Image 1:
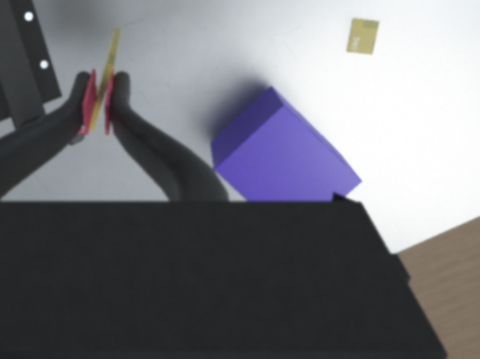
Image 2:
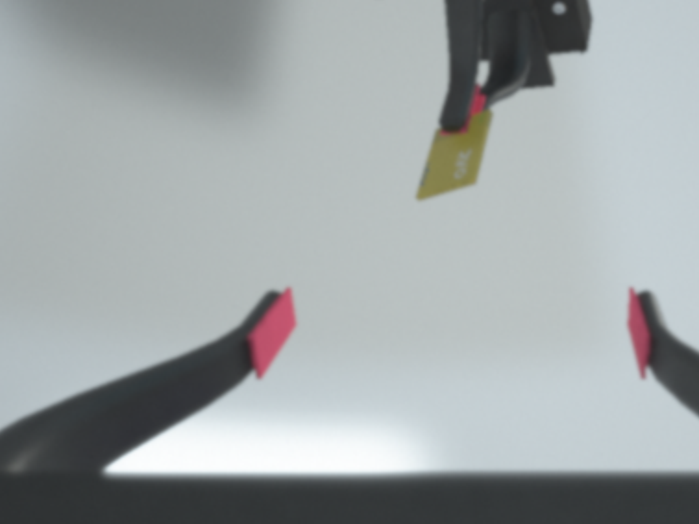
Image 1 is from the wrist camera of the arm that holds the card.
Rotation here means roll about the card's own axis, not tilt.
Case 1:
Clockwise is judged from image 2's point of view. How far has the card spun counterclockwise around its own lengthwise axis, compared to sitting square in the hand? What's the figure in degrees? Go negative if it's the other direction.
17
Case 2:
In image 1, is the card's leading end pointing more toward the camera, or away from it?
away
